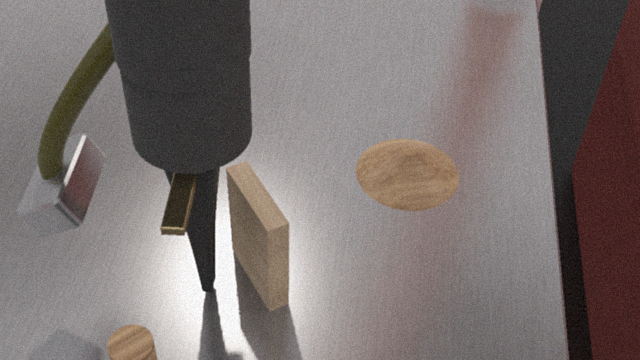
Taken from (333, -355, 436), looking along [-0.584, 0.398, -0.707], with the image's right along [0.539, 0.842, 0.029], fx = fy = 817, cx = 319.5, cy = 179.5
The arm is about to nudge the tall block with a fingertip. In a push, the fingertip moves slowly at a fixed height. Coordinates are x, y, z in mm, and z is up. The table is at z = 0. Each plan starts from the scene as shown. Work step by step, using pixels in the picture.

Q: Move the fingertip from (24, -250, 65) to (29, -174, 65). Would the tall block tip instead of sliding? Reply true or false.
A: Center of mass: (258, 237)
Path: (170, 242) to (285, 200)
The push is 65 mm up, and the edge of the base is 7 mm past the center of mass.
Tipping takes table friction over about 0.1, and most tables have more.
Answer: true

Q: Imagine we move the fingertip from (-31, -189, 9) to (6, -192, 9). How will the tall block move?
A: Center of mass: (258, 237)
Path: (223, 208) to (245, 244)
The line of the push goes through the center of mass.
That leaves almost no lever to turn it.
Answer: It slides along with almost no turn.

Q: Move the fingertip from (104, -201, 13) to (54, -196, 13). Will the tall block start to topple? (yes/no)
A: Center of mass: (258, 237)
Path: (310, 353) to (275, 292)
The push is 13 mm up, and the edge of the base is 30 mm past the center of mass.
Tipping takes table friction over about 2.3, and most tables have less.
Answer: no
